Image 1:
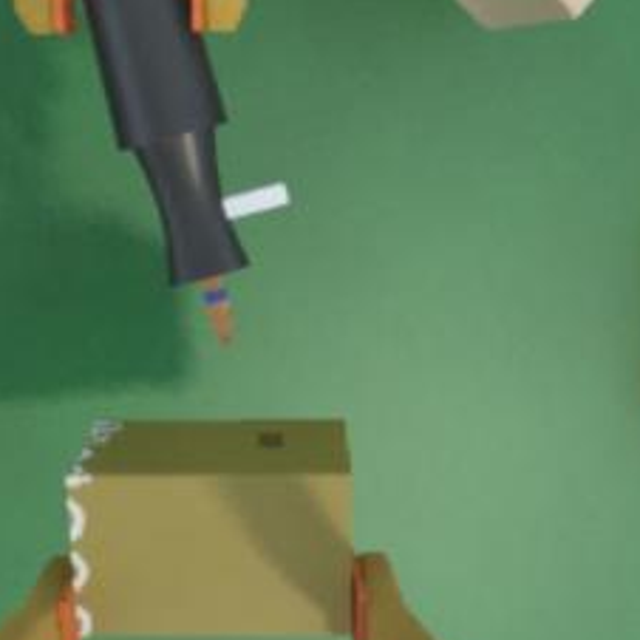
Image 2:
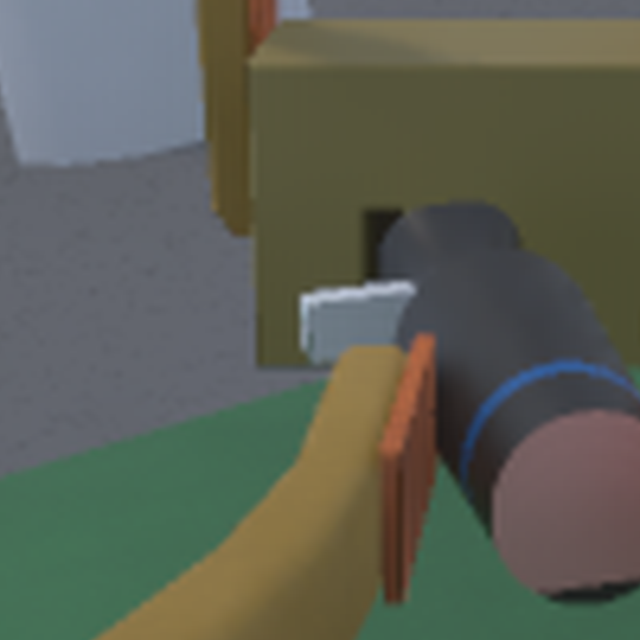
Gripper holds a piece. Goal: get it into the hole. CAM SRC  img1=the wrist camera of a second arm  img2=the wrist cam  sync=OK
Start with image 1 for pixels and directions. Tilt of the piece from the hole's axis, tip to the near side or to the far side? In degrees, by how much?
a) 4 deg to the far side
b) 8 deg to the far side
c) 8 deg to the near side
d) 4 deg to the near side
d
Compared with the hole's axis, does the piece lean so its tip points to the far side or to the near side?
near side
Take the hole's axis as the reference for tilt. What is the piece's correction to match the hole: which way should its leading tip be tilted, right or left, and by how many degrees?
Left, 14 degrees
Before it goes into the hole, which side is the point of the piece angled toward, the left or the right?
It's angled toward the right.
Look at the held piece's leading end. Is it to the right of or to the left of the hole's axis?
left
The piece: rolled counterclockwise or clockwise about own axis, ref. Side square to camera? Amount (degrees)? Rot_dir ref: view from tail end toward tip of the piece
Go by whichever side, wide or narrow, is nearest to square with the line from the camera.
Hard to tell from this view: somewhere between 9 deg clockwise and 20 deg counterclockwise. I'd look again from closer, or from another side.
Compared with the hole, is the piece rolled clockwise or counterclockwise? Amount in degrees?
counterclockwise, 4 deg
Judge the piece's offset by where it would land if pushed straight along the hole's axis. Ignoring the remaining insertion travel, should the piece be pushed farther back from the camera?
Yes.
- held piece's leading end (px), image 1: (228, 345)
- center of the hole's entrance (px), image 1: (270, 439)
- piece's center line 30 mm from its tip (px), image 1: (140, 11)
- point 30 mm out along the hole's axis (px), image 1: (266, 119)
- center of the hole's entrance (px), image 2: (382, 248)
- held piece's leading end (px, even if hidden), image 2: (432, 242)
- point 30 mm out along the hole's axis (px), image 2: (325, 392)
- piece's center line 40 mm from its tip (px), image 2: (586, 502)
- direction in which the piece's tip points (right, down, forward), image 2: [-0.22, -0.30, 0.93]
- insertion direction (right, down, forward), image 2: [0.01, -0.26, 0.97]
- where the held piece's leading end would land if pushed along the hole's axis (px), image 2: (445, 203)
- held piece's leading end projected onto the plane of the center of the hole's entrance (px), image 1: (231, 448)
